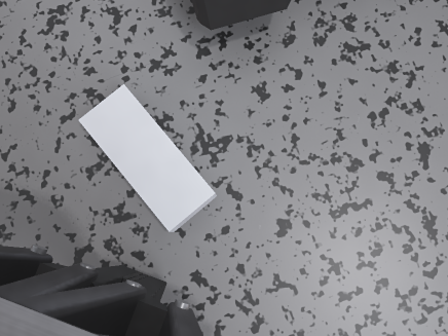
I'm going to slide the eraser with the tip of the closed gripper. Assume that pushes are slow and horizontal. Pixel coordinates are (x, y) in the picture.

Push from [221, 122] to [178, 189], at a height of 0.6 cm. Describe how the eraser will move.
It slides, and turns clockwise by about 40° (seen from above).
